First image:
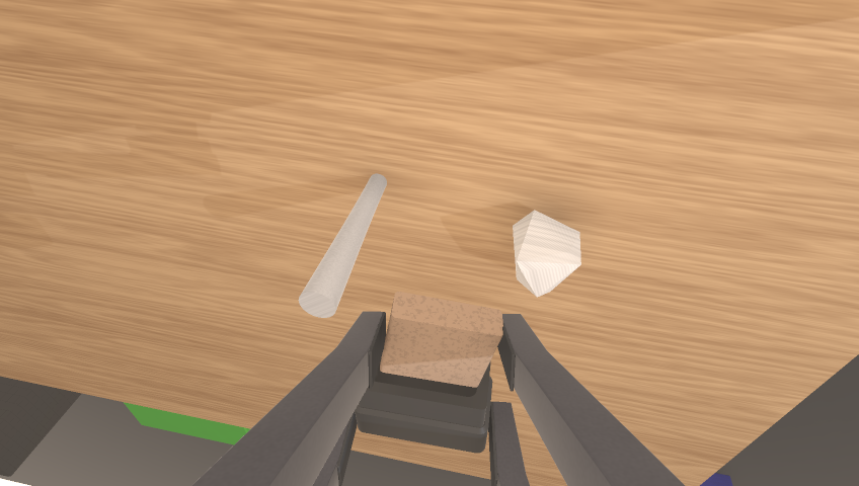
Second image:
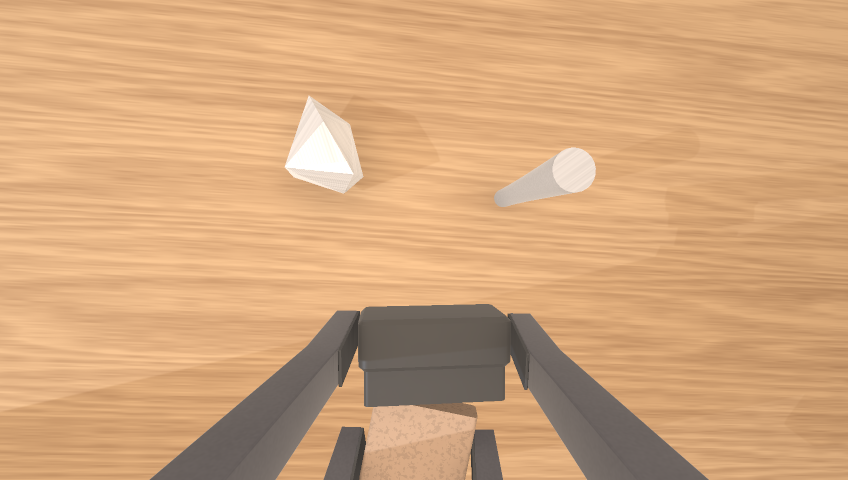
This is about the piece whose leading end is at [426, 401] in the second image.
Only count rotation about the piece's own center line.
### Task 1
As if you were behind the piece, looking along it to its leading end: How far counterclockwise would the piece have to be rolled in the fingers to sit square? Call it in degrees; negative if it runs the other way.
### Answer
2.0
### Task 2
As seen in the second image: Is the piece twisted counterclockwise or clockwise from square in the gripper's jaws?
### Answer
counterclockwise
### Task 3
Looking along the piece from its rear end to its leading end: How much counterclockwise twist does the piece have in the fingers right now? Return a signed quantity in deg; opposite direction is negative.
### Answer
-2.0
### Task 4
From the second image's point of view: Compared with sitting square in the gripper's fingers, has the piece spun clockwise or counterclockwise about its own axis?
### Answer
counterclockwise
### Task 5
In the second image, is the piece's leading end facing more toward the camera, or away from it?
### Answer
toward
